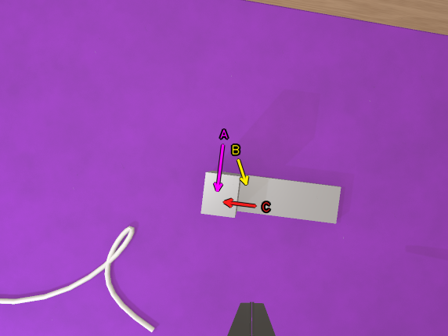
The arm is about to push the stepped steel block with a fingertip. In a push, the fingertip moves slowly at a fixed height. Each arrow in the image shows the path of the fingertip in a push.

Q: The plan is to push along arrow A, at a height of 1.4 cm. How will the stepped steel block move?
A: It slides, and turns counterclockwise by about 20° (seen from above).

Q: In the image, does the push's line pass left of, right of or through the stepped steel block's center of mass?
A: Left of it

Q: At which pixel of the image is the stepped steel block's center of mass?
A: (248, 194)

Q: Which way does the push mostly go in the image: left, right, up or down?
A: down

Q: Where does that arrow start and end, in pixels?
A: From (222, 145) to (217, 190)
